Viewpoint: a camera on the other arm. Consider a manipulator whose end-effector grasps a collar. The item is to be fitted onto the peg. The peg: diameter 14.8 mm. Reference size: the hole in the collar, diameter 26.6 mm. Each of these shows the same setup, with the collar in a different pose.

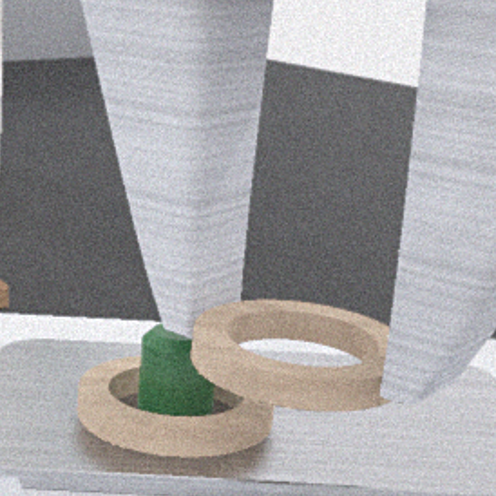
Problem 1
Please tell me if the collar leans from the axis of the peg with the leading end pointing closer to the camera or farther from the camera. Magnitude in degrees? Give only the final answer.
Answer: Farther, 1°
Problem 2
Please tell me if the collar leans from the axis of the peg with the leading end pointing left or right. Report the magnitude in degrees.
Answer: Left, 2°
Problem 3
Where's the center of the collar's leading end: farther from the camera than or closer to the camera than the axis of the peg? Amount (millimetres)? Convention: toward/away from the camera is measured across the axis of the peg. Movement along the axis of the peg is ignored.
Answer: Closer, 16.5 mm
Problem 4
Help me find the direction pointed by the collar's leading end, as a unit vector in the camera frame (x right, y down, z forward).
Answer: [-0.08, 0.92, 0.37]

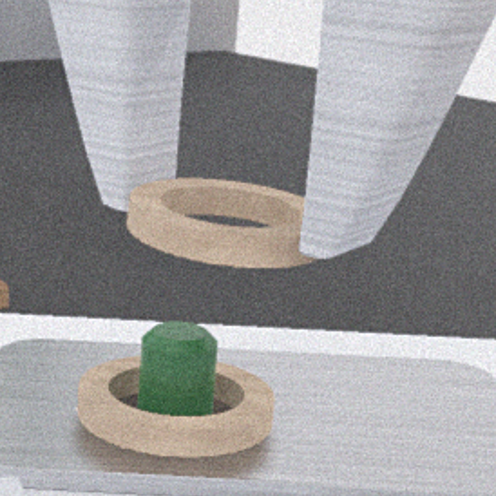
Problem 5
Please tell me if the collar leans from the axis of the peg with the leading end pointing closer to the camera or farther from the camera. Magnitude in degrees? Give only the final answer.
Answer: Farther, 2°
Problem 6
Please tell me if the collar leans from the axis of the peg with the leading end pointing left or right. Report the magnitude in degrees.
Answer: Left, 3°
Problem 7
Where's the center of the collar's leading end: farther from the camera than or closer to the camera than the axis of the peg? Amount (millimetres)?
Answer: Farther, 5.8 mm
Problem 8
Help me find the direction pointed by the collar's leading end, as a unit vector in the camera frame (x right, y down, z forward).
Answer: [-0.10, 0.92, 0.38]

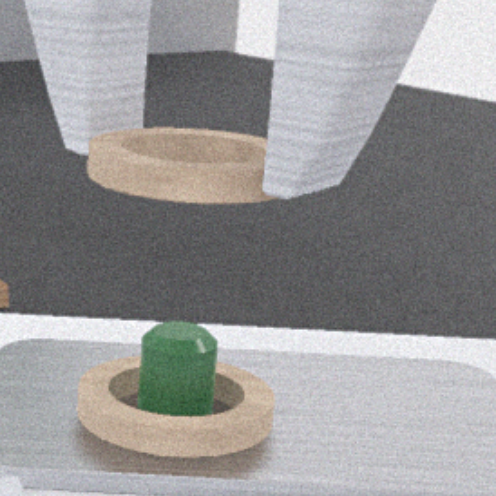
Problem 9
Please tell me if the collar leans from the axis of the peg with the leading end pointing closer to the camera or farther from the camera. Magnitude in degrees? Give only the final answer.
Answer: 0°
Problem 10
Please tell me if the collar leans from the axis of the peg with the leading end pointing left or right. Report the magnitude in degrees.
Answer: 0°
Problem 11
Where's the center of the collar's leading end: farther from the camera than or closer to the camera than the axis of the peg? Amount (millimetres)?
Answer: 0.0 mm
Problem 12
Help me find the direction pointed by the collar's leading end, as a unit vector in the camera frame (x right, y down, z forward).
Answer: [-0.05, 0.94, 0.35]

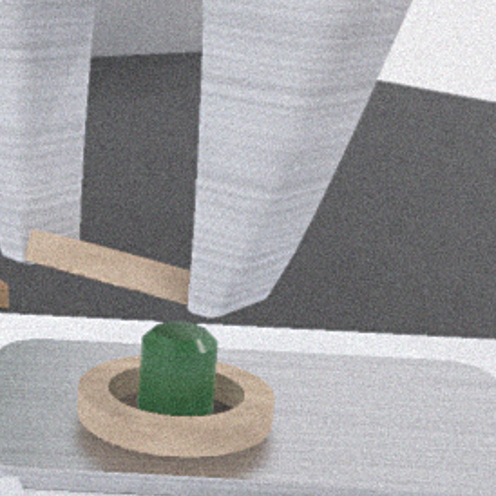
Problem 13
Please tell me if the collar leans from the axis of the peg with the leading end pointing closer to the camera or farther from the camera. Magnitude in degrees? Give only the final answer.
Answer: Closer, 17°
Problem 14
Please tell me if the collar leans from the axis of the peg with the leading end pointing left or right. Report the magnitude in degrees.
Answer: Left, 12°
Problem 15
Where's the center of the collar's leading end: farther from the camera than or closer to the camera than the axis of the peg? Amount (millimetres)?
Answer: Closer, 3.8 mm
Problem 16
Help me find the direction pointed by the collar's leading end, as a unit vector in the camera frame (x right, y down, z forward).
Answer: [-0.26, 0.96, 0.06]

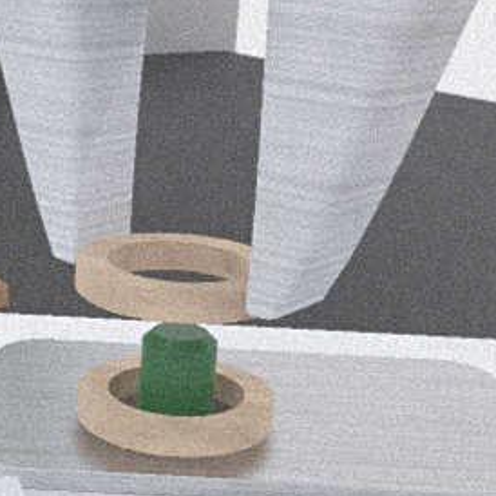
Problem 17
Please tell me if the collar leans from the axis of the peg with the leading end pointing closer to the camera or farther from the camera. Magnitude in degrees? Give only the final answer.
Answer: 0°
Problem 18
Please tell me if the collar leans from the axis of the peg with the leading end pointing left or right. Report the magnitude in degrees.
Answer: 0°
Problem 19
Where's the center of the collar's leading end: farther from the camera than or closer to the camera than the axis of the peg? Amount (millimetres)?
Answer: Closer, 3.5 mm
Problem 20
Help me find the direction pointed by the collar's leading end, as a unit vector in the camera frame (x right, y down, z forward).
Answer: [-0.05, 0.93, 0.35]

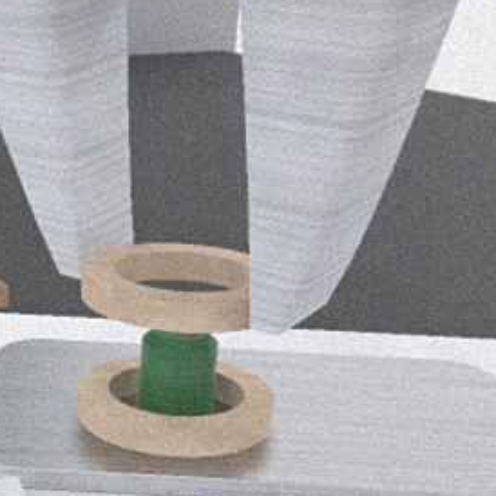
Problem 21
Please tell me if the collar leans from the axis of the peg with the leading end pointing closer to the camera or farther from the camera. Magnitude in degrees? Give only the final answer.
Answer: 0°
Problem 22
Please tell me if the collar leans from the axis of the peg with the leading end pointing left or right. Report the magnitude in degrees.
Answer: 0°
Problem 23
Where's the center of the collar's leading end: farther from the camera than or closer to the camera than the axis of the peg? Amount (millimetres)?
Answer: Closer, 2.1 mm
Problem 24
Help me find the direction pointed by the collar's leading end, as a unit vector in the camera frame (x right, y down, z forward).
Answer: [-0.05, 0.94, 0.34]

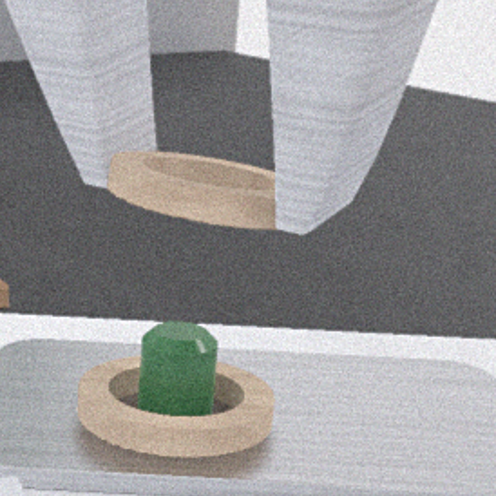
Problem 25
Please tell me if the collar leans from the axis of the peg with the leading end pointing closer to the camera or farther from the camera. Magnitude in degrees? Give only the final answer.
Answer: Closer, 3°
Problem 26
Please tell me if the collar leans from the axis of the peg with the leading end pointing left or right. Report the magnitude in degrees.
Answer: Left, 6°
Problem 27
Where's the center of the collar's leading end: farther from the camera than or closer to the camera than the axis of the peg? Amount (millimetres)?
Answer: Farther, 5.3 mm
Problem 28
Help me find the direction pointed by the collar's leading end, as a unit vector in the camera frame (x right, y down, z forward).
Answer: [-0.15, 0.94, 0.31]

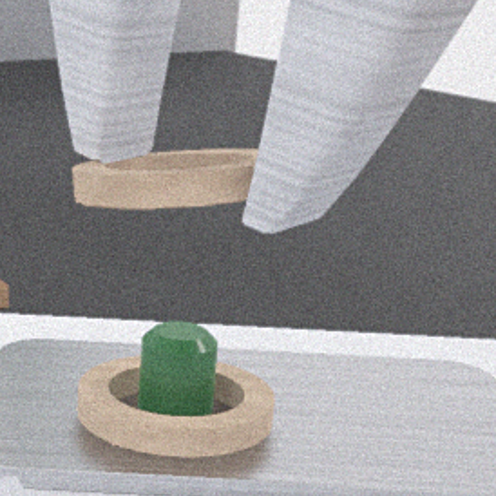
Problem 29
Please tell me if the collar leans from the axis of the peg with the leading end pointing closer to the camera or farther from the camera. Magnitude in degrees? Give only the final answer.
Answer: Closer, 6°
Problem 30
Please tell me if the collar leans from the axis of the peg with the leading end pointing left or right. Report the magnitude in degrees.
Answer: Right, 7°
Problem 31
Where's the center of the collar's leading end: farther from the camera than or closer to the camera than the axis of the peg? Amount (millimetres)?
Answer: Closer, 4.9 mm
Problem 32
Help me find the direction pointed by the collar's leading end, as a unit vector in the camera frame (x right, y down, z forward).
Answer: [0.07, 0.97, 0.25]
